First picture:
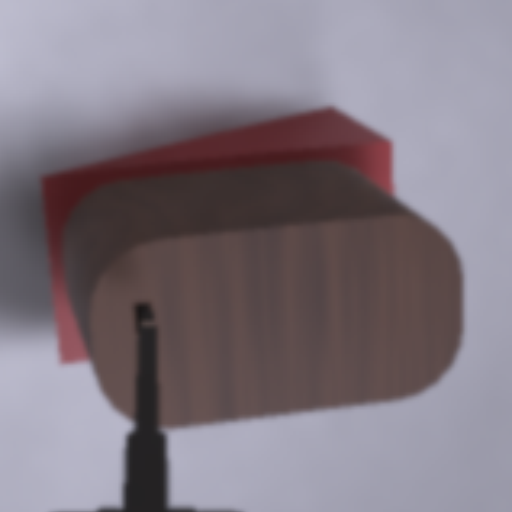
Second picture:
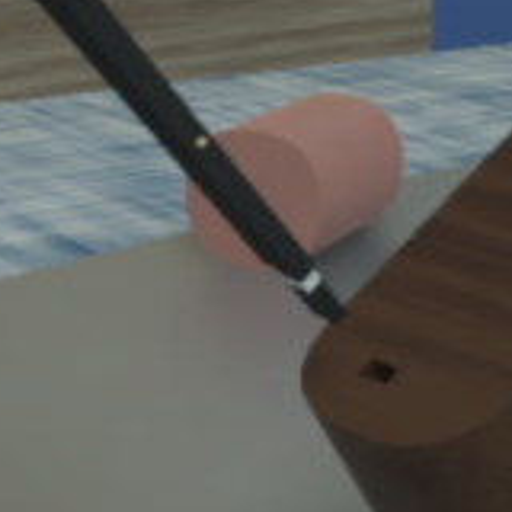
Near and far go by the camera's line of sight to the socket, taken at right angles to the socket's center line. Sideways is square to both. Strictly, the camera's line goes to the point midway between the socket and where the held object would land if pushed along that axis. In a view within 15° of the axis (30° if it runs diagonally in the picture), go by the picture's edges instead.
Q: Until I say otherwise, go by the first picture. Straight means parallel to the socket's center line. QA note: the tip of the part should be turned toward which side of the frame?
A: Left

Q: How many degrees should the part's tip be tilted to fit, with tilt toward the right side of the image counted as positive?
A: -8°

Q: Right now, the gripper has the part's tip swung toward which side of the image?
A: Right

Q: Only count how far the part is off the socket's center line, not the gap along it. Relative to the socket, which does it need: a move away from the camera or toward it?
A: away

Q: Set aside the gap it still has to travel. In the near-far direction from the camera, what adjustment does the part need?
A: Move it farther from the camera.

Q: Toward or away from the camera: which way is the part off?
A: Toward the camera
